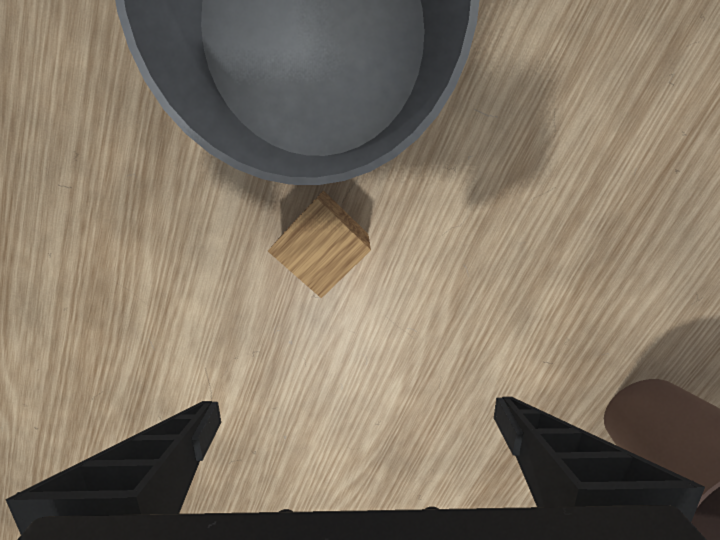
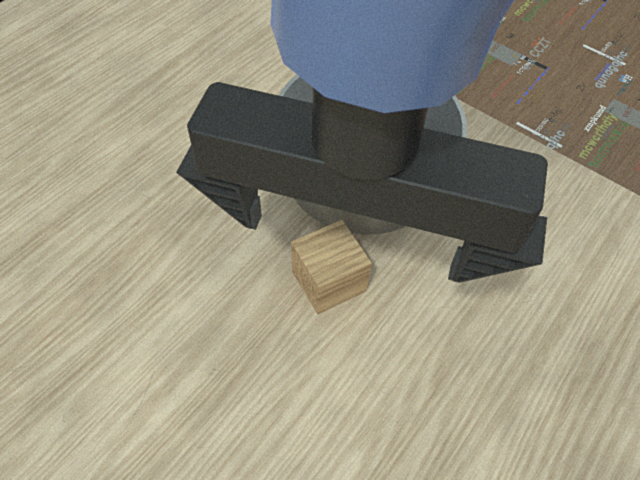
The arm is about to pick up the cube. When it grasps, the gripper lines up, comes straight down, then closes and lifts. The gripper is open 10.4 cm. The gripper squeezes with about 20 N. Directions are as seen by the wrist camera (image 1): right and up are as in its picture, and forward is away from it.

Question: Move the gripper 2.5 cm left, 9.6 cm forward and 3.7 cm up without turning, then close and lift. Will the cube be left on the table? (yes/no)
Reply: yes

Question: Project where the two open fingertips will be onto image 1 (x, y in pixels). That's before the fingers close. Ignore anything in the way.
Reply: (240, 296) and (400, 294)

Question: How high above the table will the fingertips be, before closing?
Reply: 1.5 cm
